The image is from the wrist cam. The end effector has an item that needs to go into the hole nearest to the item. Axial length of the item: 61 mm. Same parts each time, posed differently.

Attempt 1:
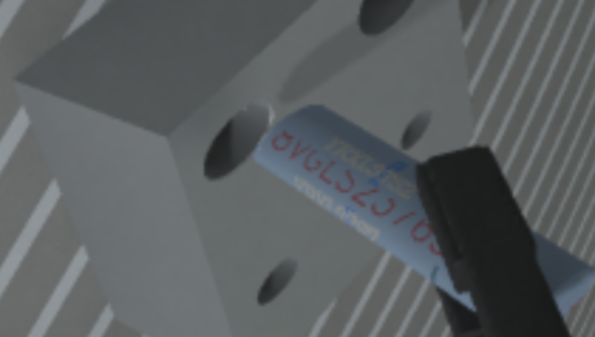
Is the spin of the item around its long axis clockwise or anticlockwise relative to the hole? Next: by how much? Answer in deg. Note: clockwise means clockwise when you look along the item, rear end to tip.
clockwise, 1°

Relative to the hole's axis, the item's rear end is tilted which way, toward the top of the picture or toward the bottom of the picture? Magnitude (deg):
down, 10°

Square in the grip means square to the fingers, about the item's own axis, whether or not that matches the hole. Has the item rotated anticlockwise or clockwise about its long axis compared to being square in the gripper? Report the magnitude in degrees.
0°

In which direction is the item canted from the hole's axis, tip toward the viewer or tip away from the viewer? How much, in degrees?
away, 8°

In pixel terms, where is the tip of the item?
(290, 133)

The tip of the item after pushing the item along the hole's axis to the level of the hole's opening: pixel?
(244, 117)

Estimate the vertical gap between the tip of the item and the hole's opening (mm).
11 mm

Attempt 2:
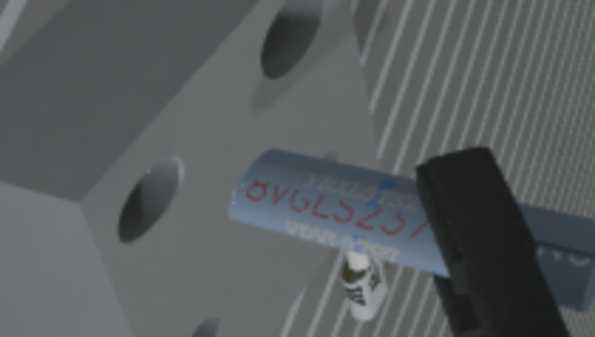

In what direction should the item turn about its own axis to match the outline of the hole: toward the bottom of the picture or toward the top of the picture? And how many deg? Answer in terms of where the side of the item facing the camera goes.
down, 1°

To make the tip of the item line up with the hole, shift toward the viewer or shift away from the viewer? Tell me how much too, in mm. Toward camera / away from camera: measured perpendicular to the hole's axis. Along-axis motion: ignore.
toward, 6 mm

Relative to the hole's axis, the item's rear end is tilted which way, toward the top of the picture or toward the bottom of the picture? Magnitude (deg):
down, 1°

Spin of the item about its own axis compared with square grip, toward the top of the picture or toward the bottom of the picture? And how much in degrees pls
0°

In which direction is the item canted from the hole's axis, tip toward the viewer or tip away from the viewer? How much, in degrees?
away, 1°

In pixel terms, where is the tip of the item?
(255, 183)

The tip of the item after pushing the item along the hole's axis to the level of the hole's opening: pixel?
(178, 166)

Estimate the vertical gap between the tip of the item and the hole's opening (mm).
16 mm

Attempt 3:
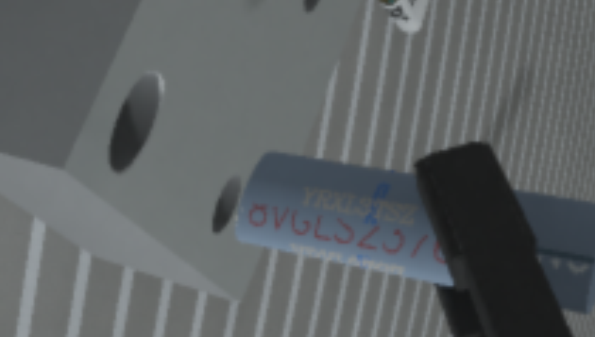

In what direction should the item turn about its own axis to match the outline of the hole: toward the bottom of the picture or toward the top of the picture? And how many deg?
down, 3°

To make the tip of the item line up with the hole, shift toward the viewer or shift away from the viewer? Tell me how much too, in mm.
toward, 7 mm

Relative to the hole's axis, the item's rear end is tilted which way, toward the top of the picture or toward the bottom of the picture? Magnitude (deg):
up, 3°

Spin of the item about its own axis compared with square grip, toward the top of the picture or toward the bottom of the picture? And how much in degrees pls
down, 23°

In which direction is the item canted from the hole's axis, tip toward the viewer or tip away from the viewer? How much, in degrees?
away, 1°

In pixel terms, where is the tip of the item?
(256, 195)

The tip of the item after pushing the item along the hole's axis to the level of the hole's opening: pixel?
(149, 169)

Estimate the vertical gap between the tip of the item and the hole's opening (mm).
23 mm

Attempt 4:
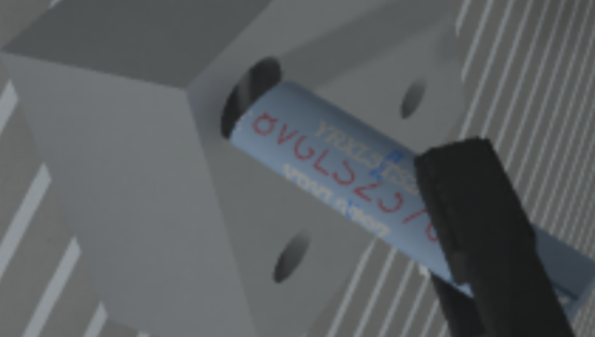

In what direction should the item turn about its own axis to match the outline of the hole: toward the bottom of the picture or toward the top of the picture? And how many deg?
0°

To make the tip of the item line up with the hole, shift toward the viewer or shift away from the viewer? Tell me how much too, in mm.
away, 2 mm

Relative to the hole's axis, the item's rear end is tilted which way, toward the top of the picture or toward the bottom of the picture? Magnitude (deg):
down, 17°

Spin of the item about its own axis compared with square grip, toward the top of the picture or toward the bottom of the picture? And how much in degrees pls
up, 1°

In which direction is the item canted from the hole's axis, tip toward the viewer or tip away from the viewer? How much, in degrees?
toward, 5°

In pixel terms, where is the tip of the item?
(263, 112)

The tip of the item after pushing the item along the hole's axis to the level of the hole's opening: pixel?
(244, 107)

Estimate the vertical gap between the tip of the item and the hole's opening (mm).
4 mm

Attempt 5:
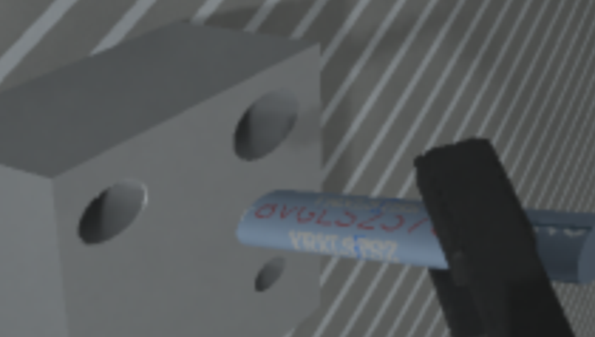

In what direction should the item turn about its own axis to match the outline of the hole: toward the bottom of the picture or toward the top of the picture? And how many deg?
up, 1°

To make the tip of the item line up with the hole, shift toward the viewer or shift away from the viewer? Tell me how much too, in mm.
toward, 4 mm

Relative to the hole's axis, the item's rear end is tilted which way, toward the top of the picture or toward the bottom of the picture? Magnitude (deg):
up, 7°

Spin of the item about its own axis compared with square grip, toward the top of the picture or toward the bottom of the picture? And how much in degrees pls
up, 18°

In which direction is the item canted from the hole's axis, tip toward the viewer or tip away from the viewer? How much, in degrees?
away, 8°

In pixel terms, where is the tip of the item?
(266, 216)

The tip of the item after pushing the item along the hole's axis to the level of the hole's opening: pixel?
(136, 182)

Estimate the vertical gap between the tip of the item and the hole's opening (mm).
29 mm

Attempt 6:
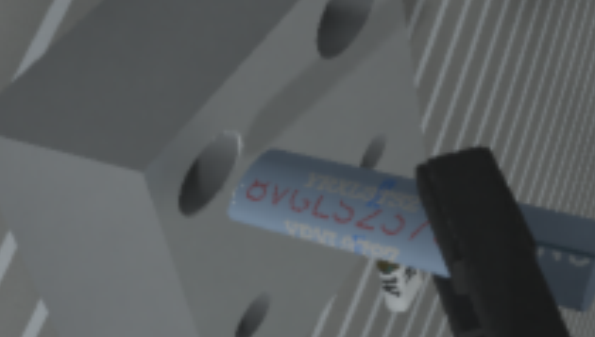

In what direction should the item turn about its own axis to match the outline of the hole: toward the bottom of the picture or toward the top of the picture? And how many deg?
0°

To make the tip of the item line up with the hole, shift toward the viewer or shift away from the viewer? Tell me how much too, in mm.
0 mm

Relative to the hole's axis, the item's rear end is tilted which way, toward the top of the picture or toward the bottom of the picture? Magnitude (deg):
0°

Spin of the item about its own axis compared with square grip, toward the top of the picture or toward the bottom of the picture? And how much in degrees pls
0°

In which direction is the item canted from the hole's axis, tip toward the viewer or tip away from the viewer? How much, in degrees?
0°

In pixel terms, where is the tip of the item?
(255, 183)

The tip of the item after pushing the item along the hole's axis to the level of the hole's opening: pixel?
(211, 173)

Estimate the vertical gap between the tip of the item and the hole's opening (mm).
9 mm
